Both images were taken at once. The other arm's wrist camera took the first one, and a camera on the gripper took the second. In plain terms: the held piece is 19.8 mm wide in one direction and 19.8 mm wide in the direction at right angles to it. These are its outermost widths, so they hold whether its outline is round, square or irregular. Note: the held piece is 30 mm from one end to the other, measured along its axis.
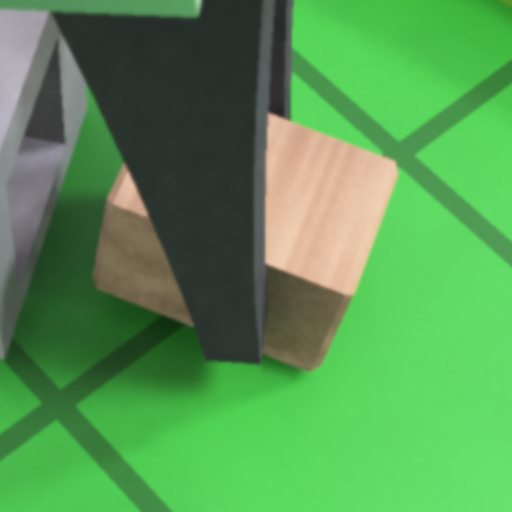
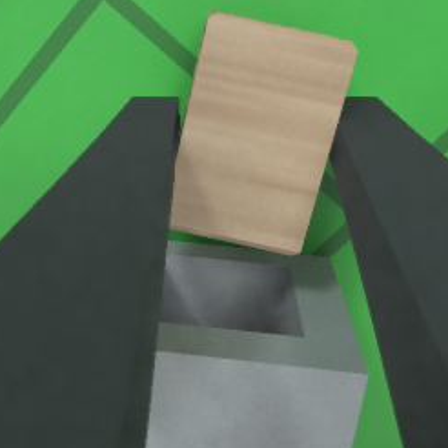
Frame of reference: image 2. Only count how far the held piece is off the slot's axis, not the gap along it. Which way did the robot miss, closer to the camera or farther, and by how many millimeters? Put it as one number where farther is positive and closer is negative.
+1.5 mm

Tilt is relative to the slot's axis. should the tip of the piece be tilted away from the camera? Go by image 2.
yes

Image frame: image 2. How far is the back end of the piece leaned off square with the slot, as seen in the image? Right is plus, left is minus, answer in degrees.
6.4°

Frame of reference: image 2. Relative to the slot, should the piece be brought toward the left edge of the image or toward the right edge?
It should be brought toward the right edge.

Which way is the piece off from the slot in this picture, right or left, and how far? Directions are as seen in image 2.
Left, 1.2 mm

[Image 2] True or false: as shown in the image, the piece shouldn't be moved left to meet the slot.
True
